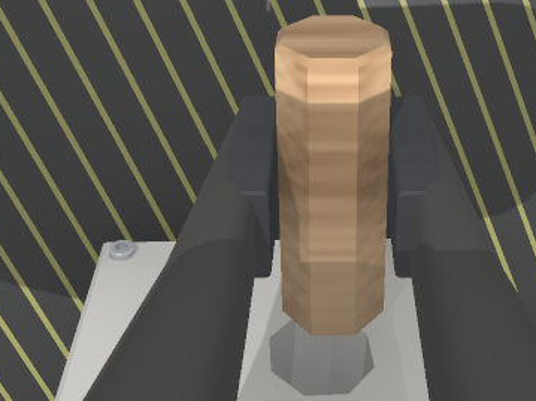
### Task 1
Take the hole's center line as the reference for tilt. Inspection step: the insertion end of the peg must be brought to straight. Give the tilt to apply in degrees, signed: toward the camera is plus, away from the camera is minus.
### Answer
5.8°
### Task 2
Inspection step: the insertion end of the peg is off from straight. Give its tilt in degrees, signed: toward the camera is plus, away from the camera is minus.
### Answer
-5.8°
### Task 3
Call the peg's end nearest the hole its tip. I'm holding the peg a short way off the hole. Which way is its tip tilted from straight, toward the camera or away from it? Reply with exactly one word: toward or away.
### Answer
away
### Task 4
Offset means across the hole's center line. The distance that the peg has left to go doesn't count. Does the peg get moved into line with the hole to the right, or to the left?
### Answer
left
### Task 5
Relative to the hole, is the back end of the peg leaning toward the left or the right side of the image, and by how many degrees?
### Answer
Toward the left side, 3.9 degrees
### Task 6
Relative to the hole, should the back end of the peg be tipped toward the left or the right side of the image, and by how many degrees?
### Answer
Toward the right side, 3.9 degrees
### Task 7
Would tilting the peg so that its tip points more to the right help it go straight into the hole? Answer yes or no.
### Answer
no
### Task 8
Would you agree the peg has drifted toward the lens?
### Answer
No
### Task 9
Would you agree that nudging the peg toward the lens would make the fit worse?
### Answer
No
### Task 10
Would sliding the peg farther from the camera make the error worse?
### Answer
Yes
